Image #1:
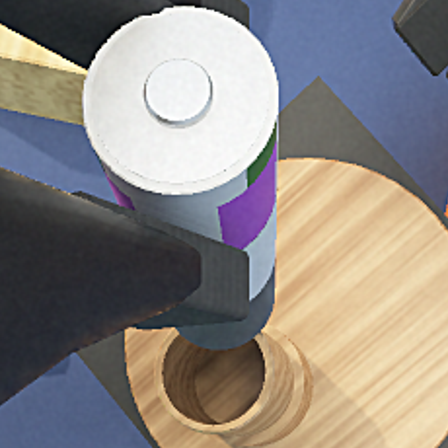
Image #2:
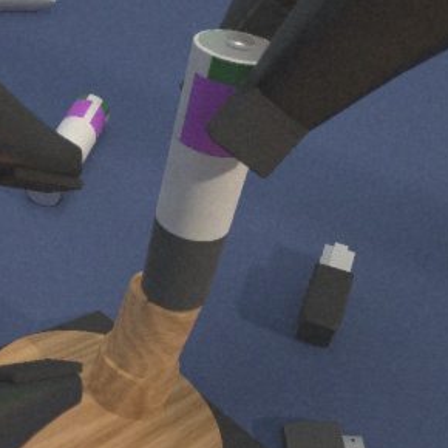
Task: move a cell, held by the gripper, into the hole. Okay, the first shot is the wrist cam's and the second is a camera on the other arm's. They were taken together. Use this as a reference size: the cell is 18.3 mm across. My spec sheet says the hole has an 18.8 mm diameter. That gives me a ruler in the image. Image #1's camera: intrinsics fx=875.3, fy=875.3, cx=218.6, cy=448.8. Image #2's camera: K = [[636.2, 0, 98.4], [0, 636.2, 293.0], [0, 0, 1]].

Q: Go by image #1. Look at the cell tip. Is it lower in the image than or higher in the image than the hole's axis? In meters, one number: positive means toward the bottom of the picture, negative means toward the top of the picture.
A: -0.0117

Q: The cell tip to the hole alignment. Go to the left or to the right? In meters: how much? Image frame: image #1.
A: 0.0031 m left

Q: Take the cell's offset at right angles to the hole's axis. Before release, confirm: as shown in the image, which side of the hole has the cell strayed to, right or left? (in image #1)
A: Right

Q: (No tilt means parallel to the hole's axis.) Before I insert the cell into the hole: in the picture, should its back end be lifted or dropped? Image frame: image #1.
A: Dropped

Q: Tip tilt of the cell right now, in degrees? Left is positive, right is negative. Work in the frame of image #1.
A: +9°

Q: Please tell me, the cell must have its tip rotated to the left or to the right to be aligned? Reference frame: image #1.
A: To the right.
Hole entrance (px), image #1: (213, 371)
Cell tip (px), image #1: (219, 296)
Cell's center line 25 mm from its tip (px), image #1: (209, 245)
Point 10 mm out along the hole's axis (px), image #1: (199, 366)
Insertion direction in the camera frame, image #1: [0.22, 0.00, 0.97]
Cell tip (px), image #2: (174, 289)
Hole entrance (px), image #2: (166, 291)
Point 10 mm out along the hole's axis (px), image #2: (178, 263)
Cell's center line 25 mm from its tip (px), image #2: (194, 210)
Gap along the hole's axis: 0.0085 m
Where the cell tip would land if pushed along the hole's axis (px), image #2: (163, 314)
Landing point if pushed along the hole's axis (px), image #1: (230, 304)

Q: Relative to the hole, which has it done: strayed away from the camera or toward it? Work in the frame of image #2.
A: toward

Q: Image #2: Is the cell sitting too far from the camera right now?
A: No

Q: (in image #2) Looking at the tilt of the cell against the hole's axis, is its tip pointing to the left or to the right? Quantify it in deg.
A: 6° right

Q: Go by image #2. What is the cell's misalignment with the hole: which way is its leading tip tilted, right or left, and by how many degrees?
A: Right, 6 degrees
